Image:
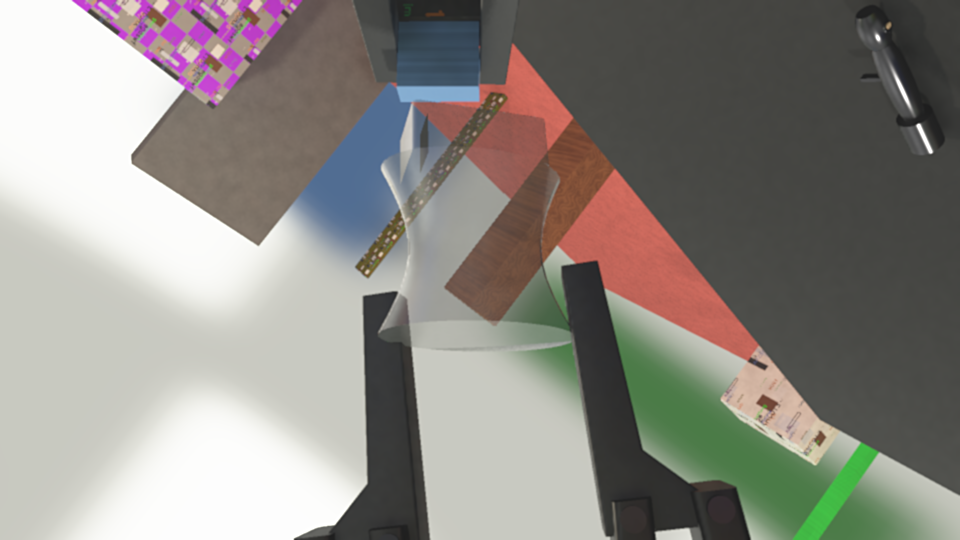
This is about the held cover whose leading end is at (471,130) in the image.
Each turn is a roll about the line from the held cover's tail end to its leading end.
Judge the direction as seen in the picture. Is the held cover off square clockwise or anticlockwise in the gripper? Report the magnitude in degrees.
Clockwise, 25°
